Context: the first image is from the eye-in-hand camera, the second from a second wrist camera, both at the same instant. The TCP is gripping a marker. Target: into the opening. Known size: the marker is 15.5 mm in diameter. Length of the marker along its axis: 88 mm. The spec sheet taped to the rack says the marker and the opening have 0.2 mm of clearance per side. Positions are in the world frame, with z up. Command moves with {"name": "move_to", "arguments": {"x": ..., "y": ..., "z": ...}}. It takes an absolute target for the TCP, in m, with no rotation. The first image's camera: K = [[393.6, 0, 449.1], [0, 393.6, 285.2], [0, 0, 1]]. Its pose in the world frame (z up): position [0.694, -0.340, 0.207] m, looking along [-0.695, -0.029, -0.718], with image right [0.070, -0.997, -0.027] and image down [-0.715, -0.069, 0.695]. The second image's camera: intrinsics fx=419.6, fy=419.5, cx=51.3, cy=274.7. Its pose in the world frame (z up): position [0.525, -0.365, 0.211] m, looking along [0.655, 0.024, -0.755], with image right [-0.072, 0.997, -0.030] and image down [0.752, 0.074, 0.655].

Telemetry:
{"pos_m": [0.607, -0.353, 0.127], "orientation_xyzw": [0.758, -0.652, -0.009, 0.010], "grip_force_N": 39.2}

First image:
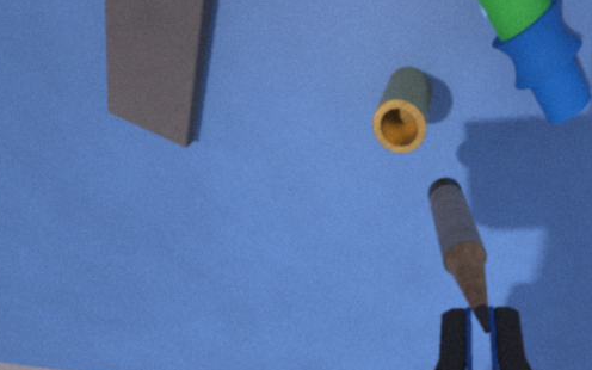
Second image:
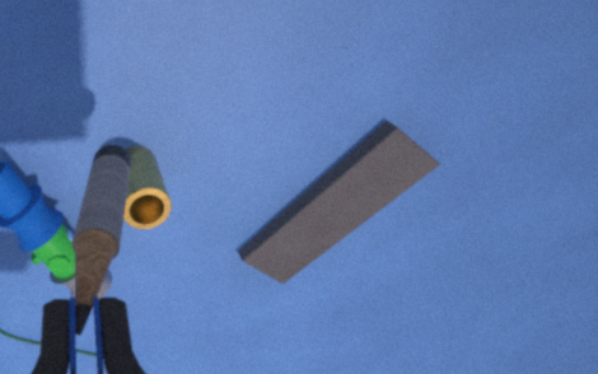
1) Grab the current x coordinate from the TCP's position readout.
0.607 m
